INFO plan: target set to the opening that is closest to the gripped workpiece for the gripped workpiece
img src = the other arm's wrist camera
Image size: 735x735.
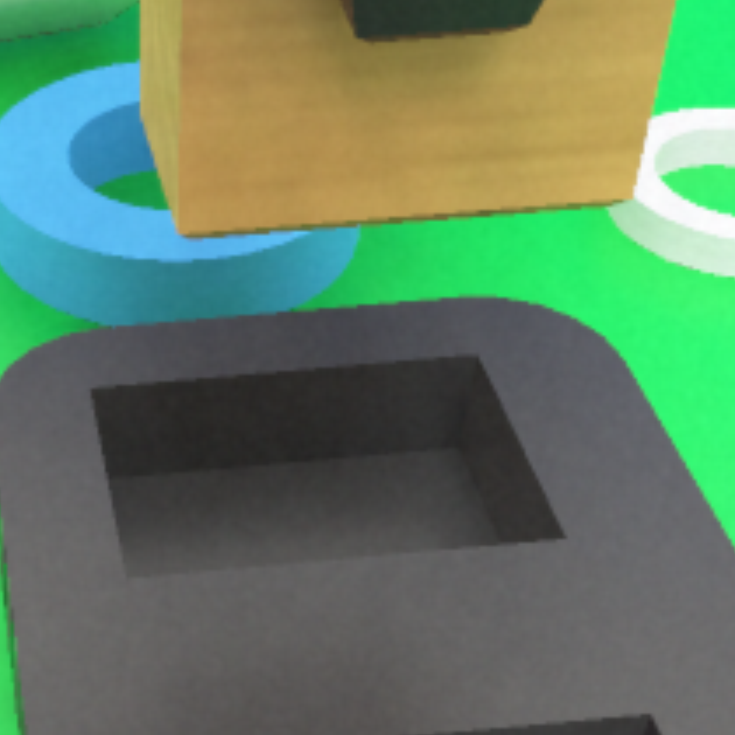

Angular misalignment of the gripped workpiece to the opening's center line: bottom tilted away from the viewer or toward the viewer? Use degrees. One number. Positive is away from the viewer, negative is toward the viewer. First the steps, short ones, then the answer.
Bottom at (369, 167)
10 mm back along its center line: (385, 15)
If it were straight, that would be at (388, 21)
The difference has a component of 6.4 px away from the viewer
At about 7.64 px/mm, that's 6.4 / 7.64 = 0.8 mm
Its top leans asin(0.8 / 10) = 5° that way, so its bottom points toward the viewer
=> -5

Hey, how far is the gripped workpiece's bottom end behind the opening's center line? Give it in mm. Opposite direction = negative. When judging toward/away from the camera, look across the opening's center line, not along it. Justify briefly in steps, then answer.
Bottom at (369, 167), opening at (313, 458)
Gap along the axis ≈ 29.0 mm
Pushed straight in, it lands at (327, 496)
Its miss has a component of 35.4 px toward the viewer
Scale that way ≈ 8.44 px/mm
Offset = 35.4 / 8.44 = 4.2 mm
=> -4.2

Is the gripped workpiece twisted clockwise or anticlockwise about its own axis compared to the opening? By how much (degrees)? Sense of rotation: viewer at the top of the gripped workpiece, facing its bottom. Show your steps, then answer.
Across its bottom, its midline runs from (171, 182) to (566, 151)
Matched to the opening, that would run from (172, 183) to (565, 150)
So it's rolled about 1° clockwise
=> 1 degree clockwise

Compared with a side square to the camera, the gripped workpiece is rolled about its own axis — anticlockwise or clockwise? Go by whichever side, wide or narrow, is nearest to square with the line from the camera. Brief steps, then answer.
Across its bottom, its midline runs from (171, 182) to (566, 151)
Square to the camera, that would run from (171, 157) to (577, 177)
So it's rolled about 16° anticlockwise
=> anticlockwise

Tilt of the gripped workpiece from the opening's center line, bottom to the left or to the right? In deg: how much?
1 degree right

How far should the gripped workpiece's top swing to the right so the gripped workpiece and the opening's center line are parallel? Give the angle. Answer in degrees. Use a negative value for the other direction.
1
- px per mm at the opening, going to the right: 12.8
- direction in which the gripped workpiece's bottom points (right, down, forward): [0.05, 0.77, 0.63]
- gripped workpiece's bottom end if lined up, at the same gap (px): (352, 132)
